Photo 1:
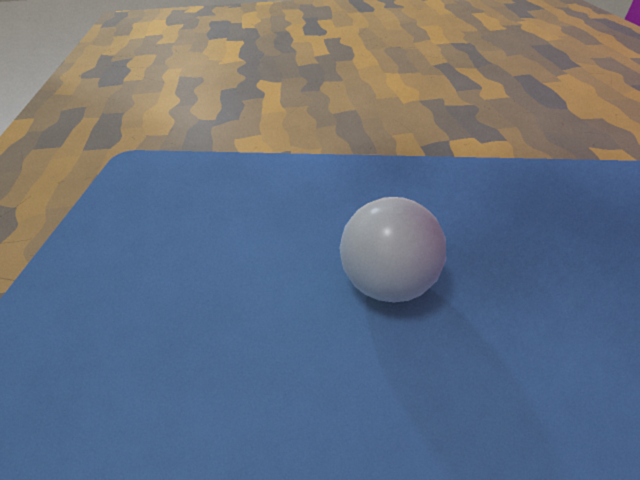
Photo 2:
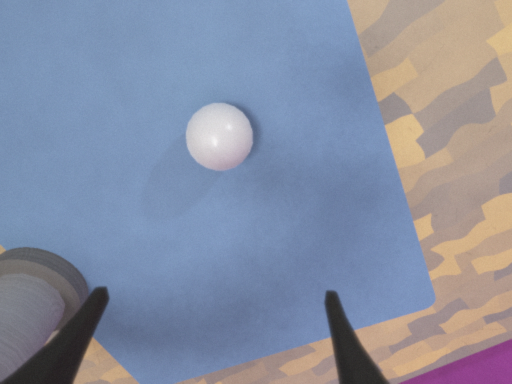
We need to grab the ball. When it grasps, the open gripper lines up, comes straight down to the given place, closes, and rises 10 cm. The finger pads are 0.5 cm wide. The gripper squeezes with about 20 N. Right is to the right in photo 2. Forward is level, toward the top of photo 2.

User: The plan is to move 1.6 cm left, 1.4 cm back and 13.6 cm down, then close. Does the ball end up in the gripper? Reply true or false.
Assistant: false
